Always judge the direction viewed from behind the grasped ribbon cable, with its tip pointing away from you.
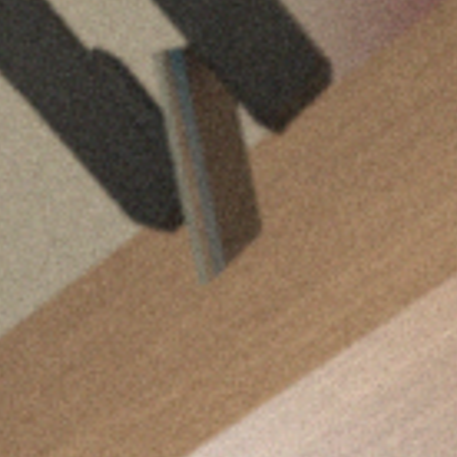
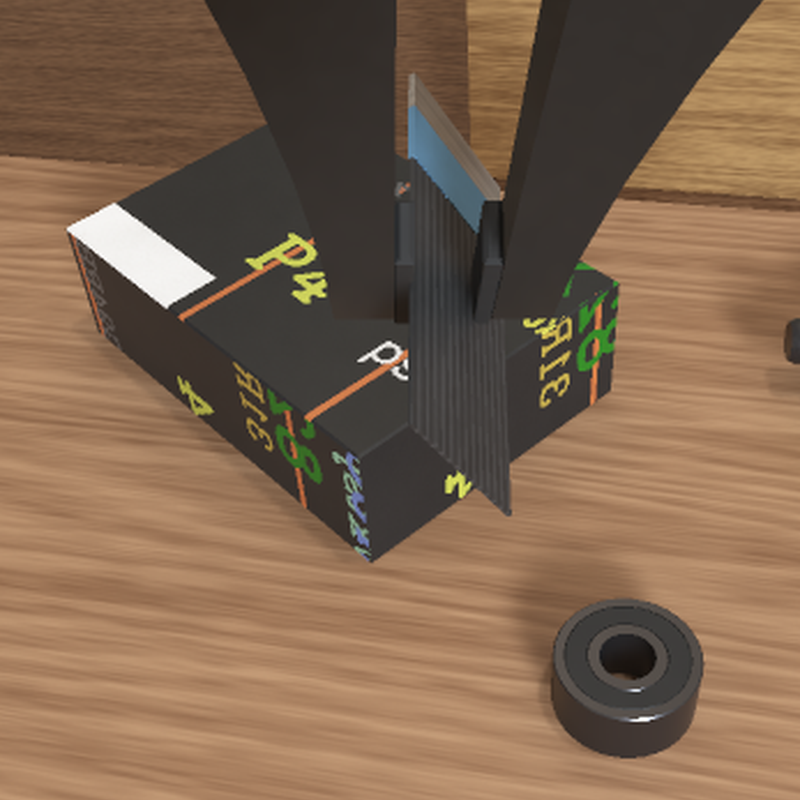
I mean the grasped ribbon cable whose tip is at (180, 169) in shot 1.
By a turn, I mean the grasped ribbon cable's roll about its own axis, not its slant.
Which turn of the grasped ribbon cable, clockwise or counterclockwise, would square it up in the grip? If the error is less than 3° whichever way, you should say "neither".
clockwise
